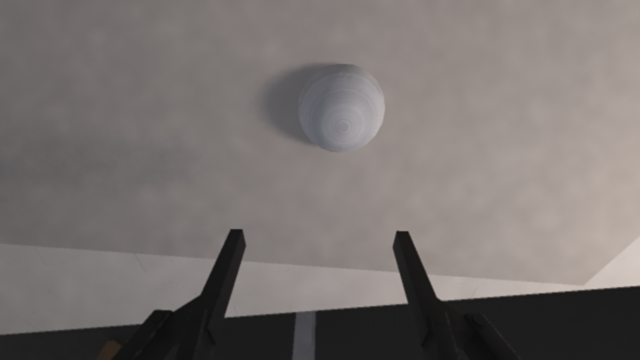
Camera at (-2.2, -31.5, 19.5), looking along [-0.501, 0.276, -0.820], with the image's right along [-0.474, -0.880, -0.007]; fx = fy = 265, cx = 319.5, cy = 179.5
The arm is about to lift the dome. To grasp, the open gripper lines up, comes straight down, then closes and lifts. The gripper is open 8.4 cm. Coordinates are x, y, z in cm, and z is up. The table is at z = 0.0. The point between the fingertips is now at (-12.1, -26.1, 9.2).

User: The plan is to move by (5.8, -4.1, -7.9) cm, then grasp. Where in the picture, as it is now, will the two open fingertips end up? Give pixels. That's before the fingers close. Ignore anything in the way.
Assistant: (269, 71) and (398, 72)

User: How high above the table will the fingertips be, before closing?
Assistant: 1.3 cm

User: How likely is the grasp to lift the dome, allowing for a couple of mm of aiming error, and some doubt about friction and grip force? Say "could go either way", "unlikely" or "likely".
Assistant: unlikely

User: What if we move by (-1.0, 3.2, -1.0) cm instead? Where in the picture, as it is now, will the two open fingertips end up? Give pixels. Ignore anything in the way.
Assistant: (218, 251) and (348, 253)

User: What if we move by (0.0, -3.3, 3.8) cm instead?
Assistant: (286, 281) and (491, 283)

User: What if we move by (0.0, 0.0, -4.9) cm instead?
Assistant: (260, 186) and (378, 187)

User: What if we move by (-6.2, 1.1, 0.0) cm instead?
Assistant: (287, 298) and (408, 300)
